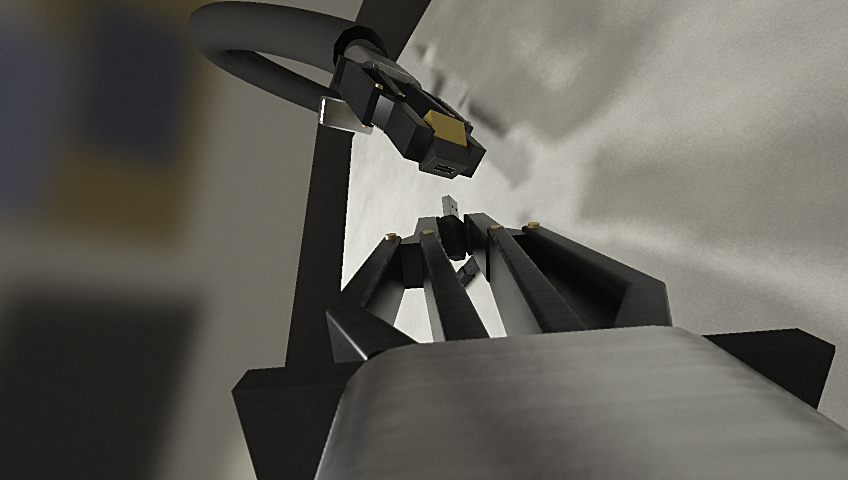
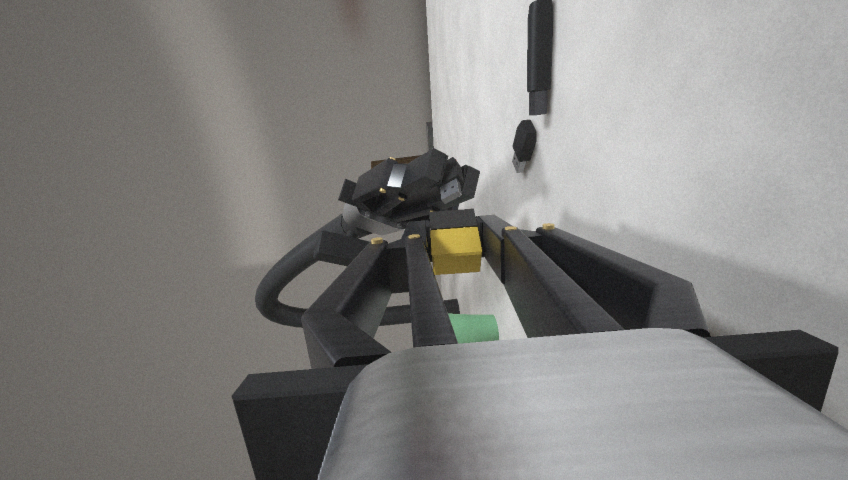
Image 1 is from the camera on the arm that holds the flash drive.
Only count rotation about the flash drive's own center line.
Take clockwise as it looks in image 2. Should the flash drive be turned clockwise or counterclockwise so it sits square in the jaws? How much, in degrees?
counterclockwise, 26°
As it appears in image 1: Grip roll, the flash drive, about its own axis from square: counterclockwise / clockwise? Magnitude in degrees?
counterclockwise, 26°
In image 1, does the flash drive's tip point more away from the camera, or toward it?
away
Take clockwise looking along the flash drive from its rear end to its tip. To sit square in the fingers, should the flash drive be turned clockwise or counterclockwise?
clockwise
